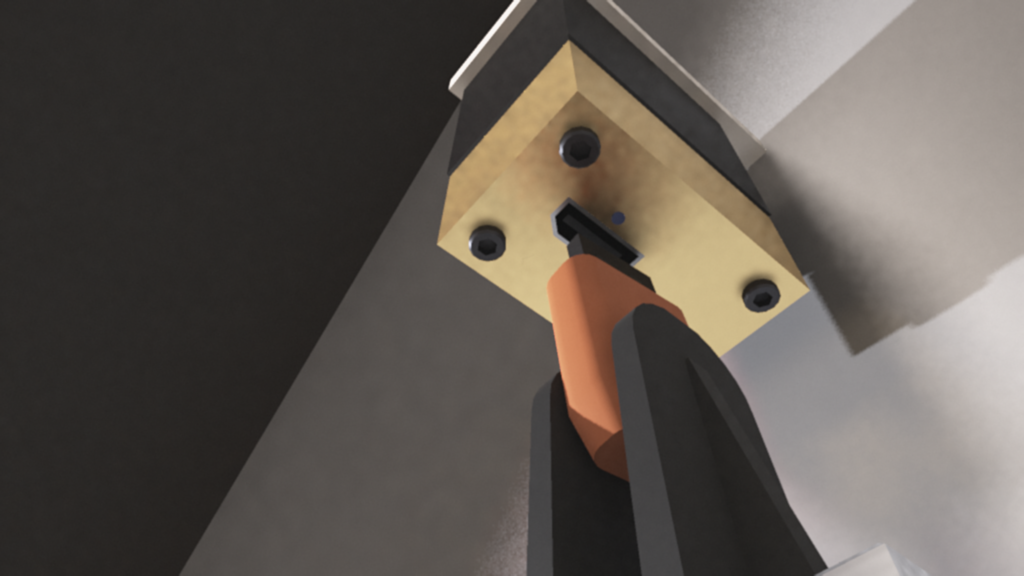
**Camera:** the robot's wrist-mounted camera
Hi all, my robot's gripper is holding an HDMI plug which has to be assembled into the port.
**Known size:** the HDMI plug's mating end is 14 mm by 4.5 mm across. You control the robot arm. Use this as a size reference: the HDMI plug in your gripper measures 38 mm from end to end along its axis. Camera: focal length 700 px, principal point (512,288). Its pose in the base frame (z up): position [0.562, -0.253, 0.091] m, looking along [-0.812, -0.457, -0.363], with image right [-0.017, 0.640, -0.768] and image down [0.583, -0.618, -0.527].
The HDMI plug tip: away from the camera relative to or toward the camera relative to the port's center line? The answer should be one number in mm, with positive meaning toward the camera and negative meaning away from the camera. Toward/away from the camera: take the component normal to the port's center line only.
-2
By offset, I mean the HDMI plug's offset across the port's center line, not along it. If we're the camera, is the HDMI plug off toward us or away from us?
away from us
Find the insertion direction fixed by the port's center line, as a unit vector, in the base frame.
[-1.00, 0.00, 0.00]
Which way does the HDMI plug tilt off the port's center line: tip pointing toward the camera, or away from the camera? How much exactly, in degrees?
toward, 1°
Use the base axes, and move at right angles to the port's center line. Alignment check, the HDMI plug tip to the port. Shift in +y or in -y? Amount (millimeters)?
0 mm
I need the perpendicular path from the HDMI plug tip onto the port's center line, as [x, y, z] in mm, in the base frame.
[0.0, 0.5, 2.4]
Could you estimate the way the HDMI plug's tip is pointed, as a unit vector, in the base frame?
[-1.00, -0.05, 0.06]
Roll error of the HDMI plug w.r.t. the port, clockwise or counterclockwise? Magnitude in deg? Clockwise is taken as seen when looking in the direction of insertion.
counterclockwise, 4°
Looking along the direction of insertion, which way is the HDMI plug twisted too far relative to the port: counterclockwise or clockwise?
counterclockwise
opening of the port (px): (593,240)
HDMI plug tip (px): (604,265)
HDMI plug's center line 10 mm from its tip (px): (617,306)
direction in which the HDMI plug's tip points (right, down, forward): [-0.06, -0.58, 0.81]
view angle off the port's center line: 32°
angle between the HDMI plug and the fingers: 5°
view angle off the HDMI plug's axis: 36°
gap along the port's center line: 4 mm
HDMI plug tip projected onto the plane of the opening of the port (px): (602,251)
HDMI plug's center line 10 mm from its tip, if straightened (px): (611,306)
